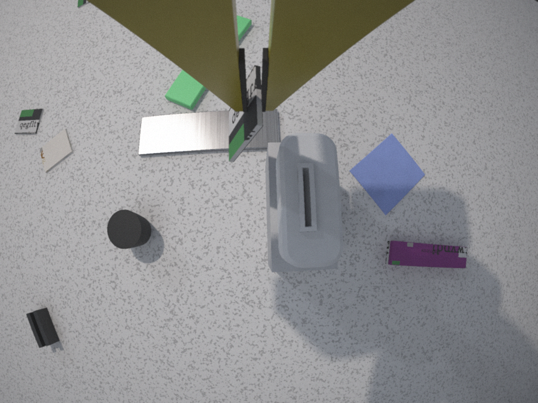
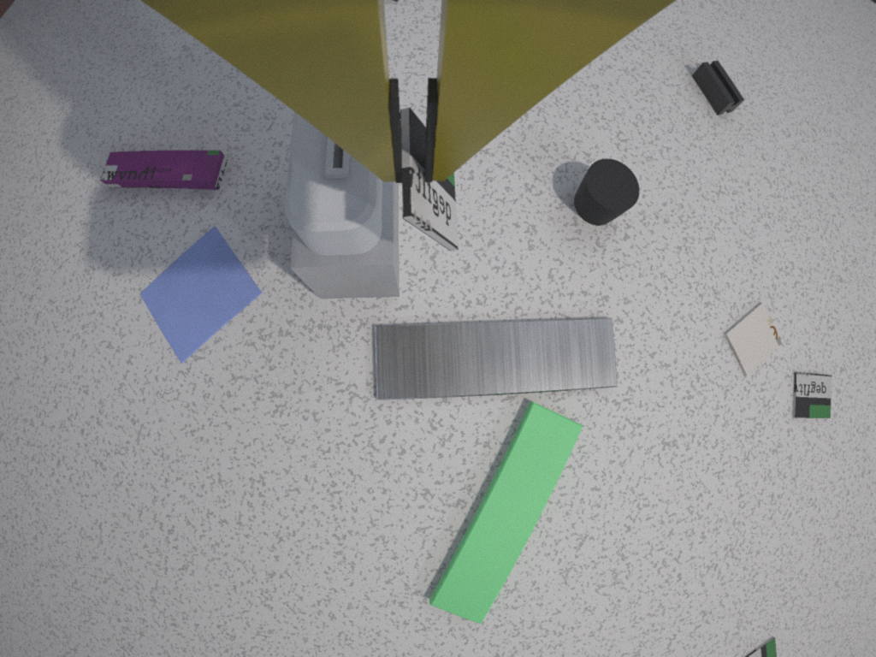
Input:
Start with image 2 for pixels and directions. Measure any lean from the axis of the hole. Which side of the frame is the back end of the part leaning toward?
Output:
Left

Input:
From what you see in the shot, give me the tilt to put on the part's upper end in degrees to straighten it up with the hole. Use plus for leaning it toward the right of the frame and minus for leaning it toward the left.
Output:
21.0°

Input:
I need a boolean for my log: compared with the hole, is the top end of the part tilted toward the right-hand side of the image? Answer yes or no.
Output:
no

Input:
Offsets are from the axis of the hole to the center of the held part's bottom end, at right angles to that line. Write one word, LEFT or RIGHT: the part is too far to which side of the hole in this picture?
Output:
RIGHT

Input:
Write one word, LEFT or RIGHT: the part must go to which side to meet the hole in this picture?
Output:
LEFT

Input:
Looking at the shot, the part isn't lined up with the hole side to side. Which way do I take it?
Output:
Left

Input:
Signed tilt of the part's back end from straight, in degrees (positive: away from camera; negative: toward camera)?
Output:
-3.3°

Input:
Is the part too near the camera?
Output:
Yes
